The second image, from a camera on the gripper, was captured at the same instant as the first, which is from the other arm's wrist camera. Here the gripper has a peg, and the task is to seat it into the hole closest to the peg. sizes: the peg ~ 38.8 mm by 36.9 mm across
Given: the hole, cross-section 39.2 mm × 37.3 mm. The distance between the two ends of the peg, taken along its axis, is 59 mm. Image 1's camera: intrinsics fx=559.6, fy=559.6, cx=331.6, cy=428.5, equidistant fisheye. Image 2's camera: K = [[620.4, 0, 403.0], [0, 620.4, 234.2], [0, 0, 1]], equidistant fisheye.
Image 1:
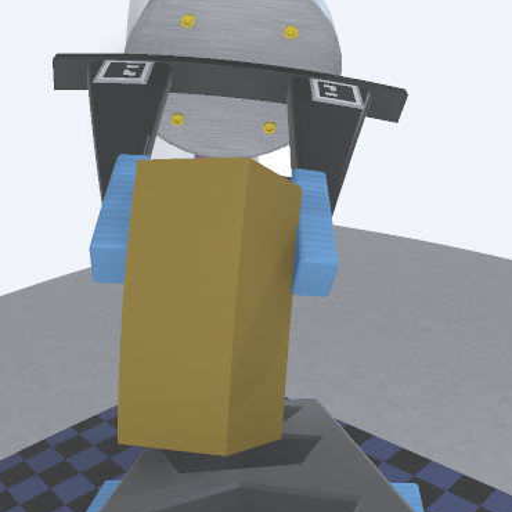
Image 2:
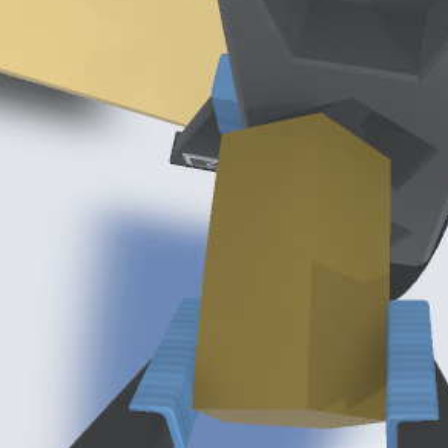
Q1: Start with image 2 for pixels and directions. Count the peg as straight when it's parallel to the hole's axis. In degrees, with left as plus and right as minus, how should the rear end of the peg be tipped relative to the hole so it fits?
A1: +8°

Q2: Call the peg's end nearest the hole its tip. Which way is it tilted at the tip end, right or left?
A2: left

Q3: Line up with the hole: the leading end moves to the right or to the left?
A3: Right

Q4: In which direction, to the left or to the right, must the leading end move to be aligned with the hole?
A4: Right

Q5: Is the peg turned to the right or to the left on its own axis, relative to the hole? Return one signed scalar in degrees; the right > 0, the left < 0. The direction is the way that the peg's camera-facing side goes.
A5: 13

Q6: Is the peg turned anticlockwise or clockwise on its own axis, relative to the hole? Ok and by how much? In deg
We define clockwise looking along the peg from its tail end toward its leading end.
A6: Clockwise, 13°
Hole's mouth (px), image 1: [240, 448]
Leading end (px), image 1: [194, 435]
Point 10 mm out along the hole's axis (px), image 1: [236, 406]
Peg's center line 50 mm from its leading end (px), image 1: [210, 217]
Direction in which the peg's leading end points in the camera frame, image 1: [-0.09, 0.98, 0.18]
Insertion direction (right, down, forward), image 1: [0.05, 0.98, 0.20]
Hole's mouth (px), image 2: [348, 150]
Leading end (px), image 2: [302, 159]
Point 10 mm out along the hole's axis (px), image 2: [341, 188]
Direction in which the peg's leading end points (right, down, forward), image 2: [-0.01, -0.92, 0.39]
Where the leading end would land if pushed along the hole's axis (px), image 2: [306, 144]
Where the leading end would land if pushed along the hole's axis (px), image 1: [196, 452]
